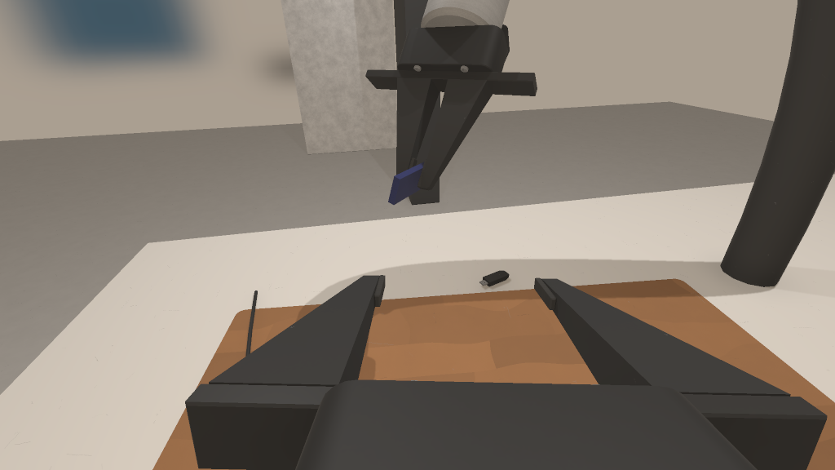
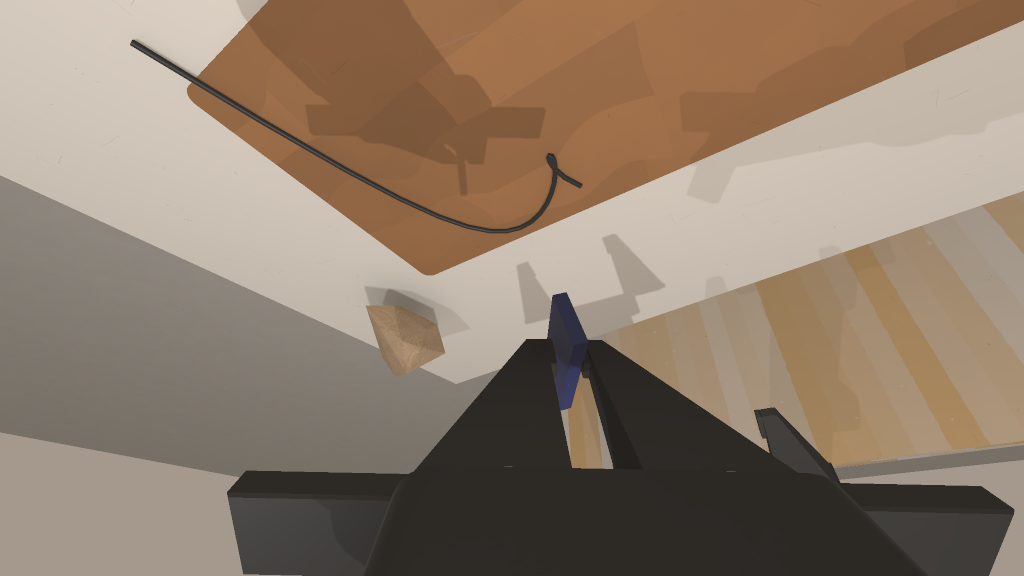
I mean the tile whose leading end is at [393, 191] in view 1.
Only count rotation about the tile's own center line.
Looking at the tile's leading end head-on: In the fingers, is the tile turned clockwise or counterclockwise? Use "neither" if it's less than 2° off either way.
Clockwise

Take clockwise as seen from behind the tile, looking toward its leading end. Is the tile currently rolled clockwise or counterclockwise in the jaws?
Counterclockwise

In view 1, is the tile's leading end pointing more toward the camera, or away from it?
Toward
